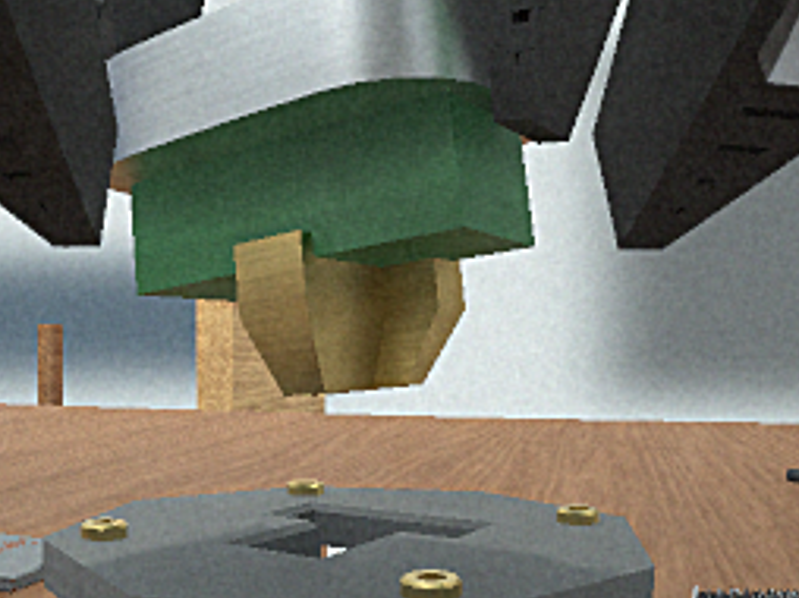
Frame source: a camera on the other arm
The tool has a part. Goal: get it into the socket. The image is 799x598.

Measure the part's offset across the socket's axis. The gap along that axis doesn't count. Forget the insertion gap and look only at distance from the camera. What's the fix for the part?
Move it toward the camera.

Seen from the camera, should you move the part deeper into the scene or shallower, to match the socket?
Shallower

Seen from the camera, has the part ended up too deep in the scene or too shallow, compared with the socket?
Too deep

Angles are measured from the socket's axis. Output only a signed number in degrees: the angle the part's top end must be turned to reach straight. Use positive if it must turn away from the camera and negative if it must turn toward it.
-4

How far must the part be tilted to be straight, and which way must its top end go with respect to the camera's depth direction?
4 degrees, top end toward the camera

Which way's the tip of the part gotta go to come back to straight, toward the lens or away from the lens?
Away

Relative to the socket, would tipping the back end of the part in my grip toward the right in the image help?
Yes

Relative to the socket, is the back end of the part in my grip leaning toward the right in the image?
No
